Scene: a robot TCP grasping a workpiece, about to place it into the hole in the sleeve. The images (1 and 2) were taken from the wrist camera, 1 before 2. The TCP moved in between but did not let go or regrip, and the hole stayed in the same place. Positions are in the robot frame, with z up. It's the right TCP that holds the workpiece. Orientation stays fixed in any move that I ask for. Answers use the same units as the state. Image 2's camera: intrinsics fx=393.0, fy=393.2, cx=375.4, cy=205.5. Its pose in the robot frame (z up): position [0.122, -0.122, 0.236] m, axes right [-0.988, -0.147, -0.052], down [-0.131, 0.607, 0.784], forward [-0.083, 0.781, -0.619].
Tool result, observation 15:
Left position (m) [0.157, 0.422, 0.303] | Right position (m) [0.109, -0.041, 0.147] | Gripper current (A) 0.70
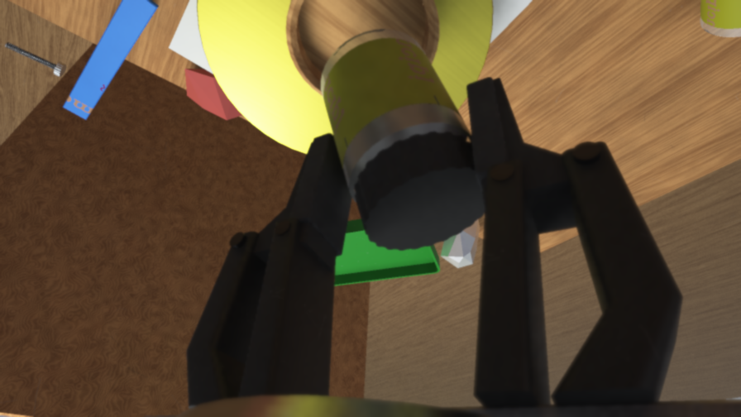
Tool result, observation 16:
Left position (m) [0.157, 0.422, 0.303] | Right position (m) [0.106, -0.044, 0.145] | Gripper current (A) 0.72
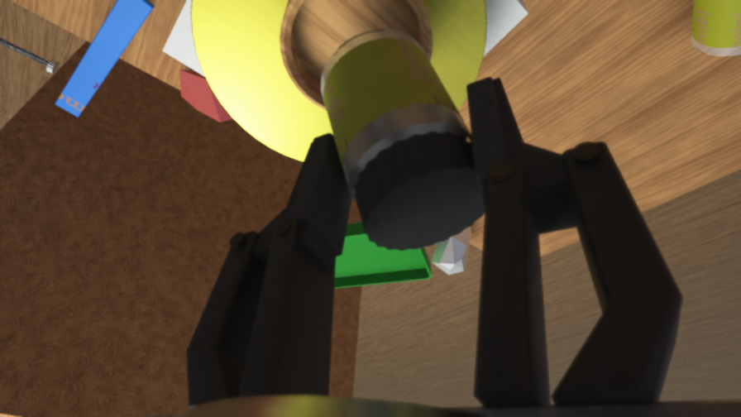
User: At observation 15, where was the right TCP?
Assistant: [0.109, -0.041, 0.147]
